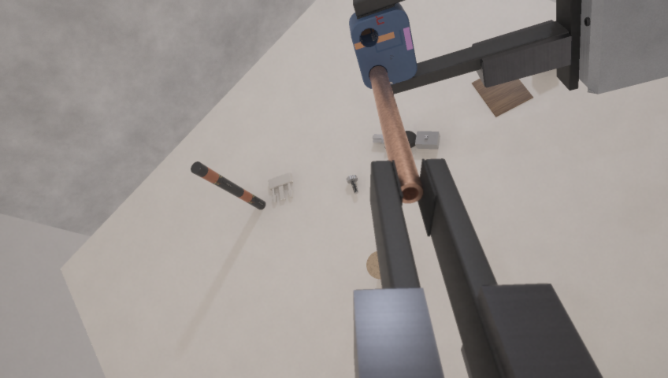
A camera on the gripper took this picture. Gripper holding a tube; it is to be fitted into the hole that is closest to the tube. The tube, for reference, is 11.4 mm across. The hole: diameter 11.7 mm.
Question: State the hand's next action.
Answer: It's lined up and straight, so push it straight in.
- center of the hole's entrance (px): x=378, y=74
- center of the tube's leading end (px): x=378, y=74
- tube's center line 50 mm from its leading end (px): x=387, y=109
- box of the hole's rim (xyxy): [369, 65, 386, 82]
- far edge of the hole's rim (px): x=380, y=82
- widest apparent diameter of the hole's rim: 18 px
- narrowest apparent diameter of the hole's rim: 17 px
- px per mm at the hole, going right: 1.5
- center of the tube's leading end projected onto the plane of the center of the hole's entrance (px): x=378, y=74
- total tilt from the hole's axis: 0.3°
